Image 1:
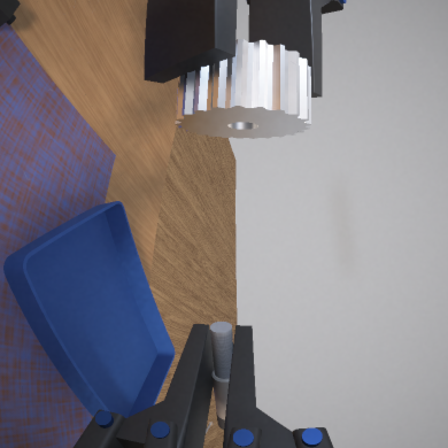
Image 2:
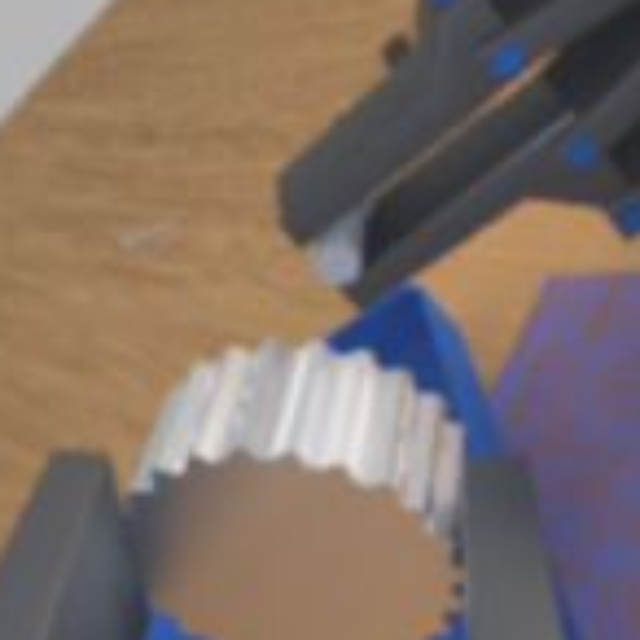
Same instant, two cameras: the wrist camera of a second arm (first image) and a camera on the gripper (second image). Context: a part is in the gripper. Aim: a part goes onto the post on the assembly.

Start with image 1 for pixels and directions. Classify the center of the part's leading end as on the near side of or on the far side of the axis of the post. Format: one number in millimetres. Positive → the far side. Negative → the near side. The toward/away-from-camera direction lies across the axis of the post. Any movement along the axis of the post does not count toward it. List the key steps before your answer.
Image 1: leading end at [243, 125], post at [221, 326]
Image 2: leading end at [312, 464], post at [336, 264]
Let g be the gap along the axis, d the offset away from image 1's camera, and s the offset to the right in image 1
s ≈ 7.3 mm
In image 1 it looks 45.2 mm out along the axis: 0.85 g + 0.52 d - 0.02 s = 45.2
In image 2 it looks 0.3 mm across the axis (right is positive): -0.6 d - 0.8 s = 0.3
Solving: g = 59.6 mm, d = -10.2 mm
=> -10.2

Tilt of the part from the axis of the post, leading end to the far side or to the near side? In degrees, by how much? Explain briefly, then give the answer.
Leading end at [243, 125]
10 mm back along its center line: [244, 87]
If it were straight, that would be at [243, 86]
The difference has a component of 1.0 px to the far side
At about 1.1 px/mm, that's 1.0 / 1.1 = 0.9 mm
Its back end leans asin(0.9 / 10) = 5° that way, so its leading end points to the near side
=> Near side, 5°

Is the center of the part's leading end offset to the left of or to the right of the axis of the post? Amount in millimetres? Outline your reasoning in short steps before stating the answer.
Leading end at [243, 125], post at [221, 326]
Gap along the axis ≈ 59.6 mm
Pushed straight on, it lands at [245, 344]
Its miss has a component of 23.8 px right
Scale that way ≈ 3.27 px/mm
Offset = 23.8 / 3.27 = 7.3 mm
=> Right, 7.3 mm

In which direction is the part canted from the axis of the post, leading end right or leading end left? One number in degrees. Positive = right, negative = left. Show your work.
Leading end at [243, 125]
10 mm back along its center line: [244, 87]
If it were straight, that would be at [243, 86]
The difference has a component of 1.0 px right
At about 4.08 px/mm, that's 1.0 / 4.08 = 0.2 mm
Its back end leans asin(0.2 / 10) = 1° that way, so its leading end points left
=> -1
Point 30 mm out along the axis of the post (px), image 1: [216, 236]
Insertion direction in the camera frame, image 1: [-0.01, 0.98, 0.22]
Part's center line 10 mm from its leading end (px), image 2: [295, 536]
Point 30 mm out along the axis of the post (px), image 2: [320, 384]
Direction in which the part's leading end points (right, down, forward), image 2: [0.10, -0.42, 0.90]
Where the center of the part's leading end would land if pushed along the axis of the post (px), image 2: [348, 192]
